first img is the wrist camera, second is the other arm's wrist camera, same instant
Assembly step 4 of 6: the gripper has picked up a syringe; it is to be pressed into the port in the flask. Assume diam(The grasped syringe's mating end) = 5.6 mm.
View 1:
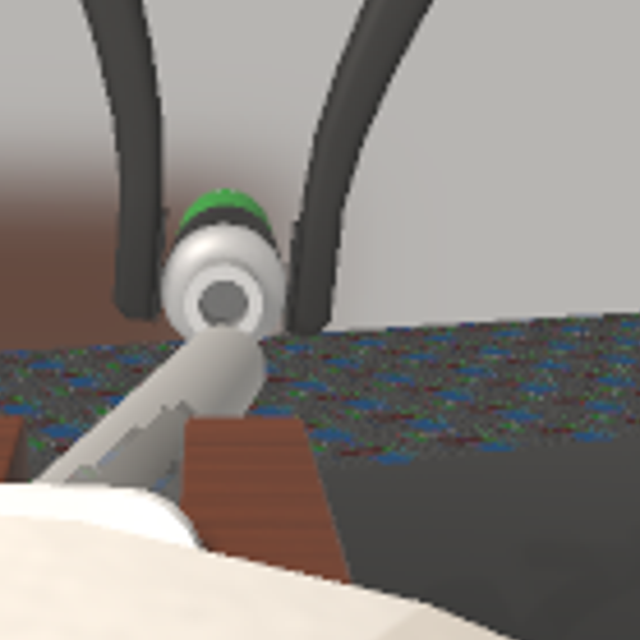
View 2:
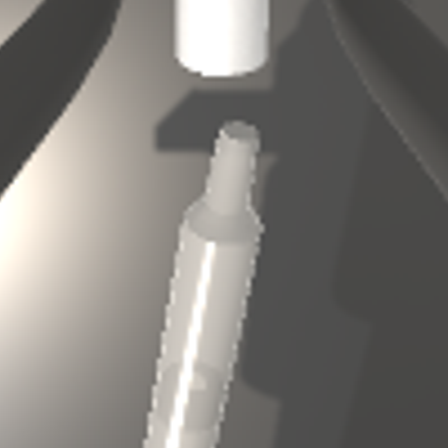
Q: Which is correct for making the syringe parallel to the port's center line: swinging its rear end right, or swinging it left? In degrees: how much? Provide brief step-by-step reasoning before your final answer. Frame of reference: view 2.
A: Tip at [239, 131]
50 mm back along its center line: [183, 426]
If it were straight, that would be at [233, 431]
The difference has a component of 49.2 px left
At about 7.14 px/mm, that's 49.2 / 7.14 = 6.9 mm
Its rear end leans asin(6.9 / 50) = 8° that way, so its tip points right
Final answer: 8 deg right

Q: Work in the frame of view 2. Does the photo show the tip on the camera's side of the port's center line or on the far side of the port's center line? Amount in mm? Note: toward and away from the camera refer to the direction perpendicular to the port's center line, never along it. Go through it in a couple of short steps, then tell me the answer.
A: Tip at [239, 131], port at [222, 55]
Gap along the axis ≈ 11.8 mm
Pushed straight in, it lands at [241, 41]
Its miss has a component of 14.0 px away from the camera
Scale that way ≈ 3.68 px/mm
Offset = 14.0 / 3.68 = 3.8 mm
Final answer: 3.8 mm to the far side
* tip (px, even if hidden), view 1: [238, 350]
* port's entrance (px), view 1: [223, 304]
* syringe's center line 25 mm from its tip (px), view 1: [207, 386]
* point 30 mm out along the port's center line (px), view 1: [222, 340]
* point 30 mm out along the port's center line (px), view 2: [219, 271]
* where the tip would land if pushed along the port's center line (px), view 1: [238, 335]

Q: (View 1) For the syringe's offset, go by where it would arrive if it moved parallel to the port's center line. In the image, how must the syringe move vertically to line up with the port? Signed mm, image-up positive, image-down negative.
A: +4.0 mm

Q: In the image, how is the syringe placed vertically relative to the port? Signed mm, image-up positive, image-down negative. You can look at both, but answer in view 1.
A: -4.0 mm
